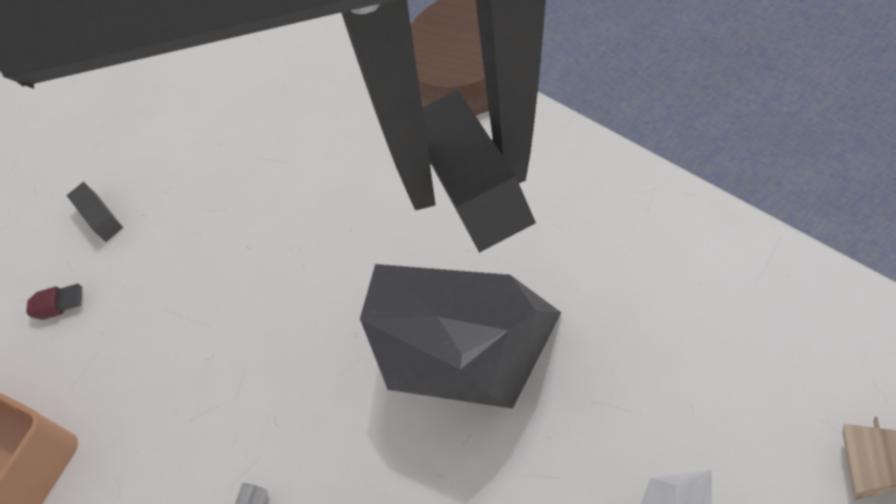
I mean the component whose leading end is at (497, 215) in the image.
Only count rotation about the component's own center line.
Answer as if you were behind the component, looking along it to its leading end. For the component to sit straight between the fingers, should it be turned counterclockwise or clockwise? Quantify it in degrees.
15° counterclockwise
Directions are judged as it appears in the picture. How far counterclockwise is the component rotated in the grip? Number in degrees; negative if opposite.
15
